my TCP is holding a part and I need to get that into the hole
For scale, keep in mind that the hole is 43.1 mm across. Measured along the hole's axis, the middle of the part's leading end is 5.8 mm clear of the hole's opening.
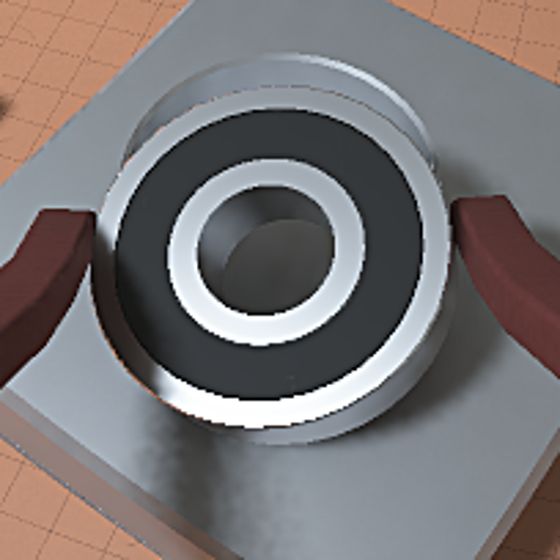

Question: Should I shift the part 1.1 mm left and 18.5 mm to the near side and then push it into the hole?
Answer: No. That move goes the wrong way. Swing the part's tail end 11 degrees right and 11 degrees to the far side, pivoting on its leading end. Move the part 1.1 mm left and 18.5 mm to the far side. Then push it straight in.
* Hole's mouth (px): (280, 179)
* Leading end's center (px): (286, 279)
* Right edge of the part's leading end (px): (458, 268)
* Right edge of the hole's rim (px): (435, 178)
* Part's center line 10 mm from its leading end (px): (270, 256)
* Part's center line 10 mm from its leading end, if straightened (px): (287, 242)
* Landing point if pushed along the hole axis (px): (285, 298)
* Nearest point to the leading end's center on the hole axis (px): (280, 157)
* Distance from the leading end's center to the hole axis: 18.6 mm
